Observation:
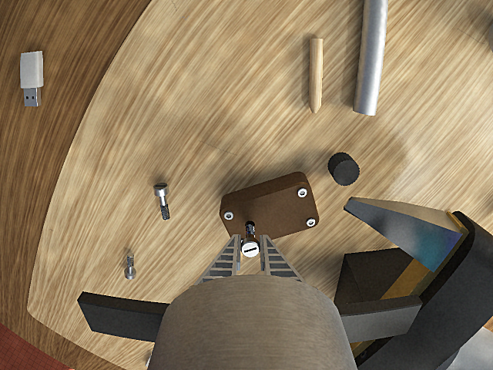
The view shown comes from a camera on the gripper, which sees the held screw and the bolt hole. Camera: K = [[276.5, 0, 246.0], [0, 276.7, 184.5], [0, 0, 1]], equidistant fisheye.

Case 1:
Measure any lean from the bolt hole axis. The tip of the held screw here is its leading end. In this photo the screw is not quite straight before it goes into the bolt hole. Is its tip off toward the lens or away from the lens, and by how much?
Away from the lens, 7°
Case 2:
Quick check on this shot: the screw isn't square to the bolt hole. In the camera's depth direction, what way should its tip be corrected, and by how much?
Toward the camera, 7°
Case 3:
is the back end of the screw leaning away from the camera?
no
